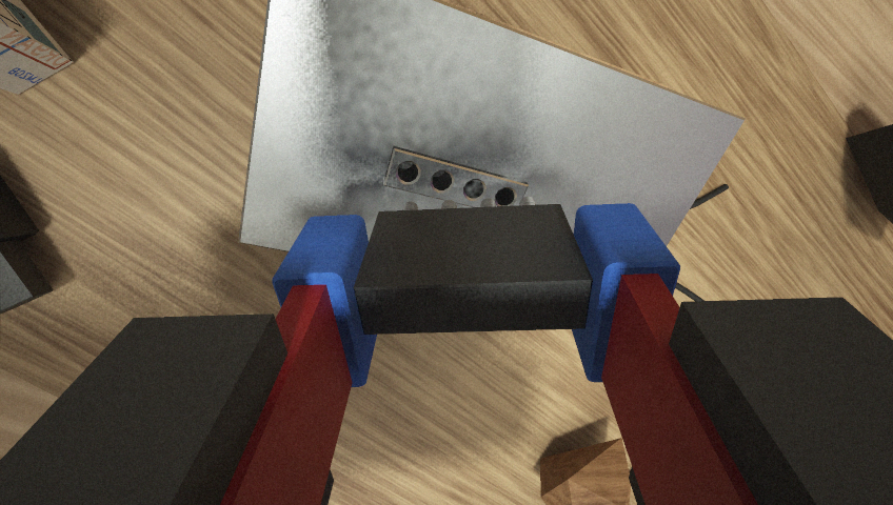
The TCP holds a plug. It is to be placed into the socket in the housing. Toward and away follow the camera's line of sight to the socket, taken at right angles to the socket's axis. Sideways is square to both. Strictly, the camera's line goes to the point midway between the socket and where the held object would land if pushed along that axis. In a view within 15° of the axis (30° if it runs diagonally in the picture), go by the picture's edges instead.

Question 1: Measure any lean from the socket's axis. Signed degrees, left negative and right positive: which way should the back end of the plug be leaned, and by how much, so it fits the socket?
+11°
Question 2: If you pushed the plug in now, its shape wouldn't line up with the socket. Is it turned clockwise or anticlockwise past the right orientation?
It's turned anticlockwise past it.
